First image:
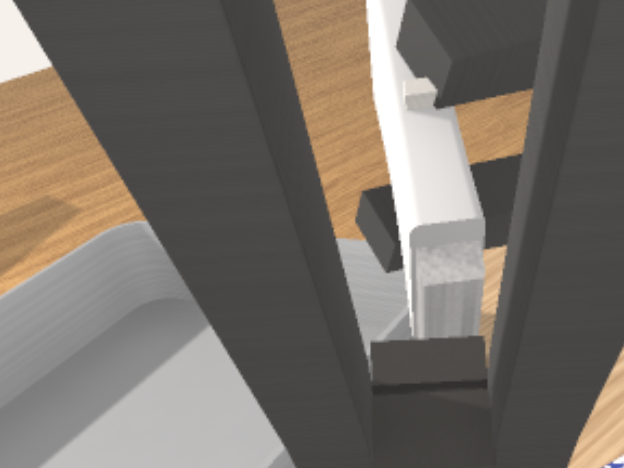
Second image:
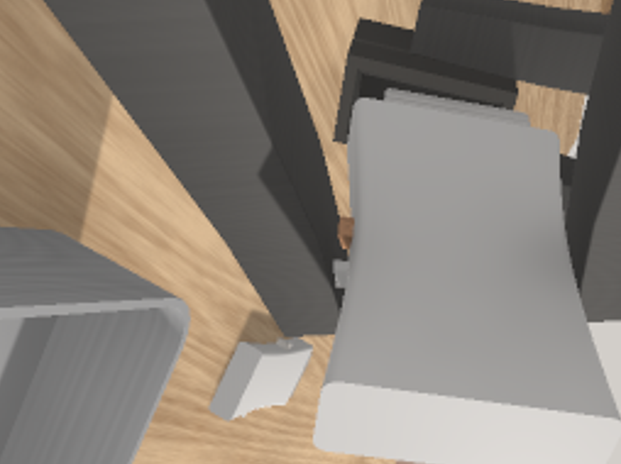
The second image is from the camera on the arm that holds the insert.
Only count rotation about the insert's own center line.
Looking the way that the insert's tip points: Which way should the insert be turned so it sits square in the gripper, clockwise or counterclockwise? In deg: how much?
counterclockwise, 15°
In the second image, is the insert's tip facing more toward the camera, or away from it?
away
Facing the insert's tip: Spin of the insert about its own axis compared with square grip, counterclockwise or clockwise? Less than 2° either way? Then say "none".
counterclockwise
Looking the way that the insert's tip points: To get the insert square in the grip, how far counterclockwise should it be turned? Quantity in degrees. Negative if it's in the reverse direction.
+15
